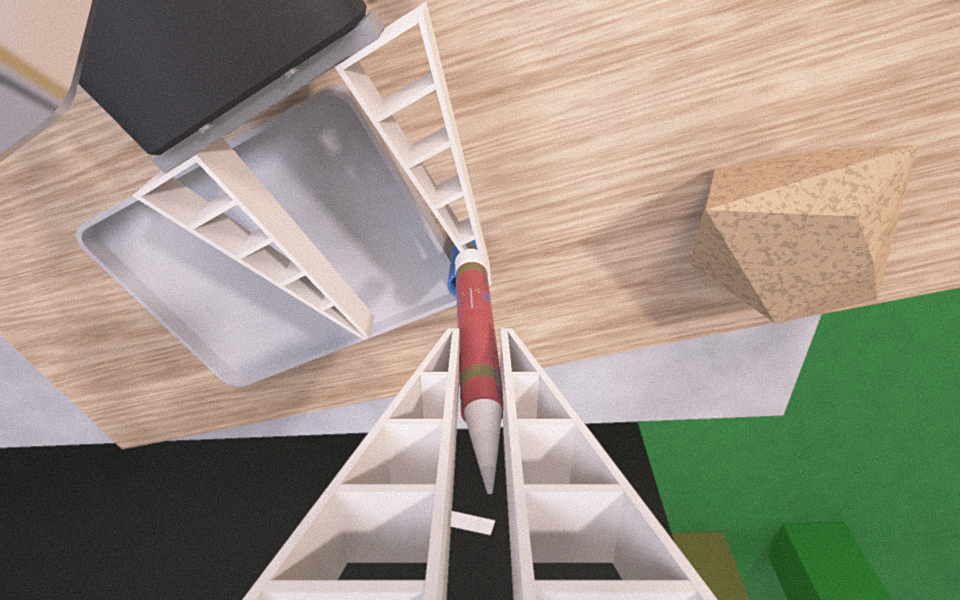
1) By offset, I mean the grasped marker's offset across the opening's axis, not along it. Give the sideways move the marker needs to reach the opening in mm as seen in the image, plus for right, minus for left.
-1.8 mm

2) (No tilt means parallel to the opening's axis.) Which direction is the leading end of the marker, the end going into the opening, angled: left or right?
left

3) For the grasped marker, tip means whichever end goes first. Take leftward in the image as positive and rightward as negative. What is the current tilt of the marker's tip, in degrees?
5°

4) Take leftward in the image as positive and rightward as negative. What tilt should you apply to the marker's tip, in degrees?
-5°

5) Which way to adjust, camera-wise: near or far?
Far.
